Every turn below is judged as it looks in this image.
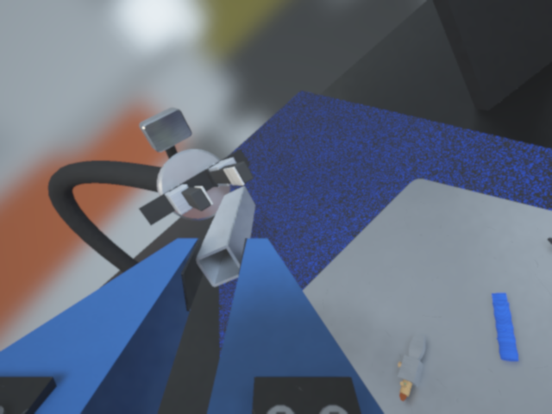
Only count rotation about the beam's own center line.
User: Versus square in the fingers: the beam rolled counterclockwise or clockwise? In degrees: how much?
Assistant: 25.9 deg counterclockwise
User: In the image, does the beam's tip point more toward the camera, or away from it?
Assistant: away
